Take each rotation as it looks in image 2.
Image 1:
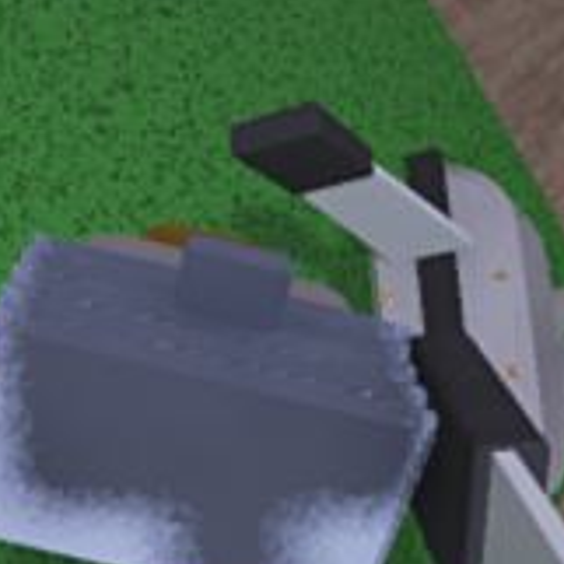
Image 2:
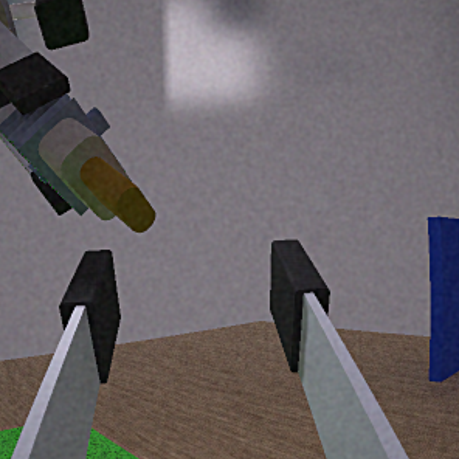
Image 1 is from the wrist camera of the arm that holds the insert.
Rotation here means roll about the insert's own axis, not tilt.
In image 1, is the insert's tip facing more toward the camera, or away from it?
Away

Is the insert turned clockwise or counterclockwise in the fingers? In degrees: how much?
Counterclockwise, 16 deg

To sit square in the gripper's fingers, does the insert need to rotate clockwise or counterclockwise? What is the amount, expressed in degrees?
Clockwise, 16 deg
